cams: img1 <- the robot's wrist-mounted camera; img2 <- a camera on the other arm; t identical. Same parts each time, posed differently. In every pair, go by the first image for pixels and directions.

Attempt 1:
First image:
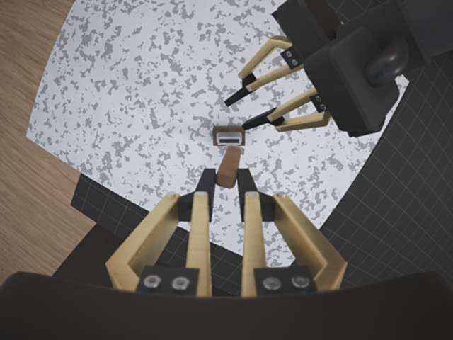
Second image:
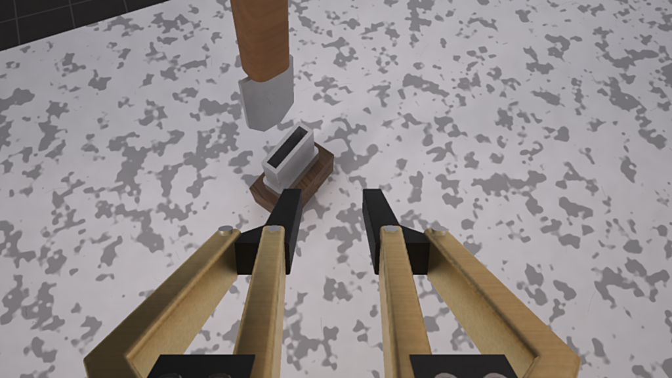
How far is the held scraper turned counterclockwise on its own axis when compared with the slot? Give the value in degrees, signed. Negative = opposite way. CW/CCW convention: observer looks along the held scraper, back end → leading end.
-15
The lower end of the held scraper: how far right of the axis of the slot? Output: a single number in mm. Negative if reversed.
7
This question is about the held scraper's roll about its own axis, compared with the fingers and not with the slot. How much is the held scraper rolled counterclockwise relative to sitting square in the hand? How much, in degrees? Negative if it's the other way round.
-15
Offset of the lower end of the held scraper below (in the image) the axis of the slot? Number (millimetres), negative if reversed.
-1
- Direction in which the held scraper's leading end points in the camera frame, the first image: [0.09, -0.30, 0.95]

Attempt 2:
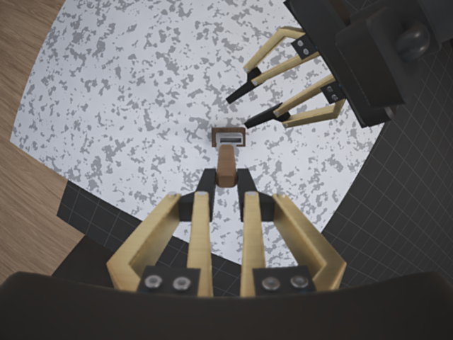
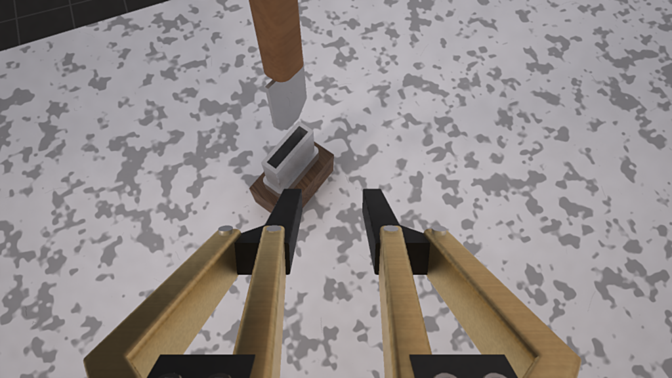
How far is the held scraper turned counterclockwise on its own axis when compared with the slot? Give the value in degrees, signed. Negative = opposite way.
0
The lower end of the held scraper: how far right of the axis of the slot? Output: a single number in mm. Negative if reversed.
-6
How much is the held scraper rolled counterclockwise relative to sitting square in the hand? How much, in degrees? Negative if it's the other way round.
0
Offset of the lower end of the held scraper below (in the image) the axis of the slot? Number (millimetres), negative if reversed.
1
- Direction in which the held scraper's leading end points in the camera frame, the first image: [0.00, -0.32, 0.95]
